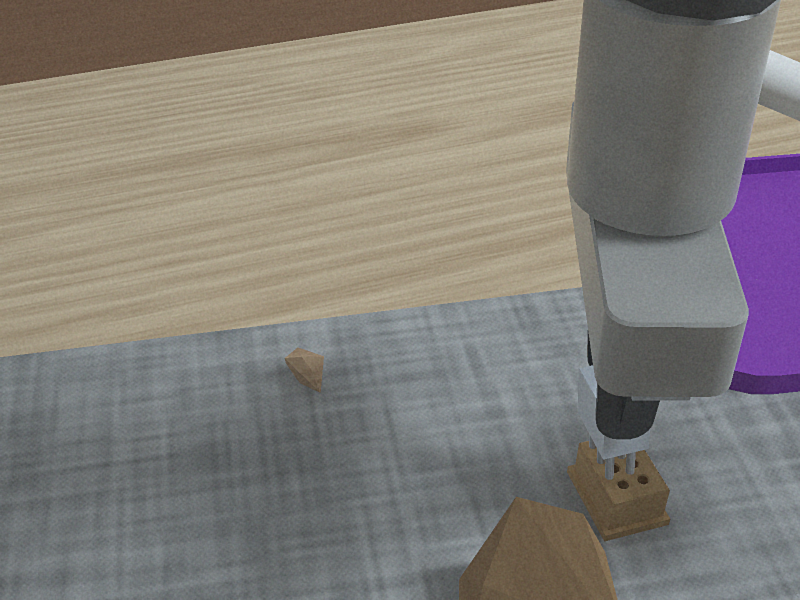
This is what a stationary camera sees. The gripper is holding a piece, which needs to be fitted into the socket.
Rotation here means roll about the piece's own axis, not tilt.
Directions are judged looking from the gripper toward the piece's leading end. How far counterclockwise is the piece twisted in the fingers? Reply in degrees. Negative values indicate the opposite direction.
15
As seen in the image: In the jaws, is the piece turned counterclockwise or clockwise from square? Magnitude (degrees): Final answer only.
counterclockwise, 15°
